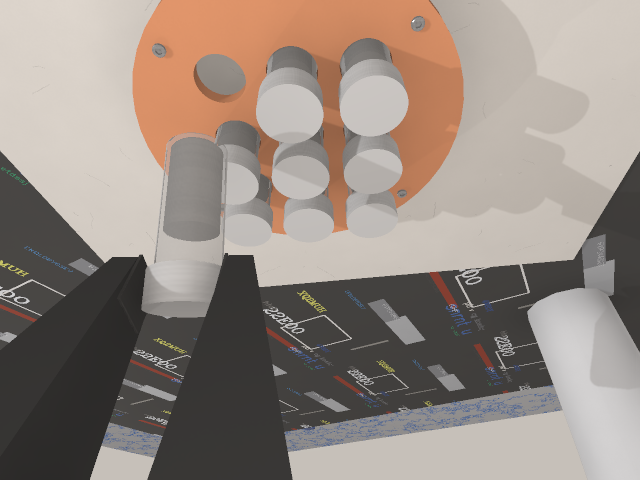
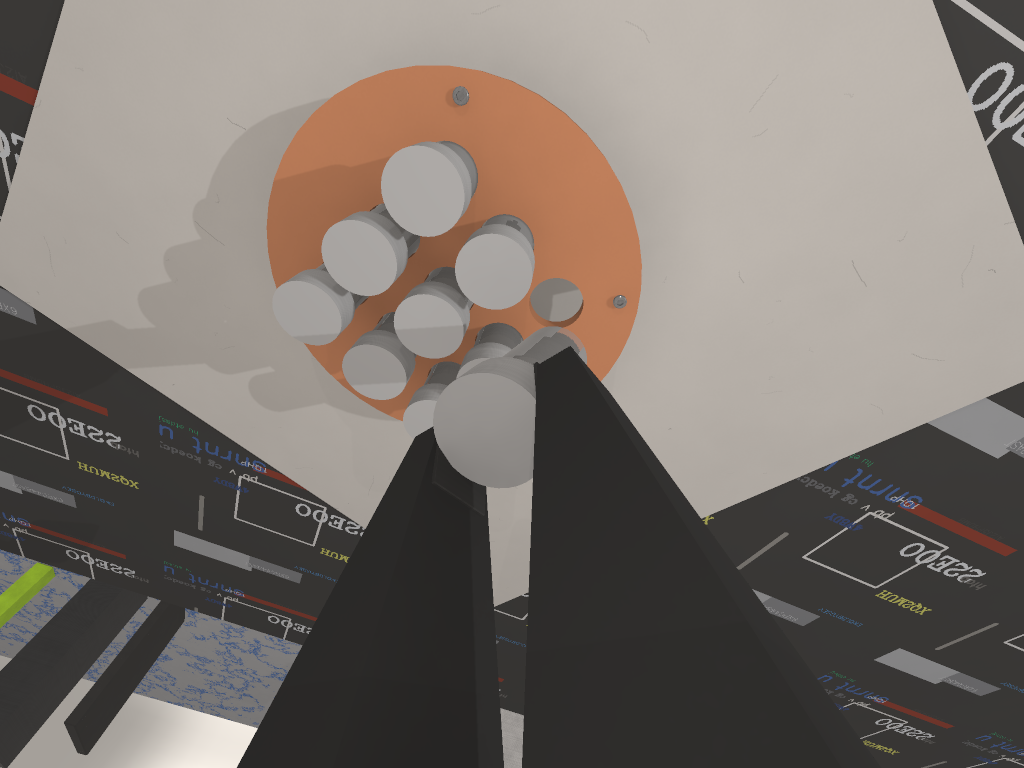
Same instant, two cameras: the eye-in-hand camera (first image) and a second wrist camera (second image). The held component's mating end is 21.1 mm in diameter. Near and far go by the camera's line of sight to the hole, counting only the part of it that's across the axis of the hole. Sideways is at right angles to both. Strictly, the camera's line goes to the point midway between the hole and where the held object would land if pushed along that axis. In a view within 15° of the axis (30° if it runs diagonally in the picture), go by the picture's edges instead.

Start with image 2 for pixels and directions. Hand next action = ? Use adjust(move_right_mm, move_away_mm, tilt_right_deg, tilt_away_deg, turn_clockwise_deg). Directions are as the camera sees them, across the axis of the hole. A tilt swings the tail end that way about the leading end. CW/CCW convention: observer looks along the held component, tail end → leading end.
adjust(-0.6, 1.7, 12, 14, 0)

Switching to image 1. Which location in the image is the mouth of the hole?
(220, 79)

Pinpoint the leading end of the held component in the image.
(197, 148)

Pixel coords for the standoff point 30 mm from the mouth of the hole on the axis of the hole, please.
(208, 119)

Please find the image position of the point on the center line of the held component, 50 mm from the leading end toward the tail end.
(188, 283)

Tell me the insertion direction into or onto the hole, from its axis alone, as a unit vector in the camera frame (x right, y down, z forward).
[-0.02, -0.77, 0.64]

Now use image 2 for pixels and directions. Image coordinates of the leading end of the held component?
(554, 358)

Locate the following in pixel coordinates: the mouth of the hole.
(556, 304)

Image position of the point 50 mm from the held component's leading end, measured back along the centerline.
(503, 417)

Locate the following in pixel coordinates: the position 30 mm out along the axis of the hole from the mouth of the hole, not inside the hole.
(554, 338)

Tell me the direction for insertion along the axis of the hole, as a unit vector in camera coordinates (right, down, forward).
[0.11, -0.55, 0.83]

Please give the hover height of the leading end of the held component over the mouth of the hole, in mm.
46.9 mm

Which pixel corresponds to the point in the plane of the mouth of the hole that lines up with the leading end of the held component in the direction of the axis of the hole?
(557, 300)

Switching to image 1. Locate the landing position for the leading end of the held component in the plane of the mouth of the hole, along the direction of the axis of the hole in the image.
(217, 81)
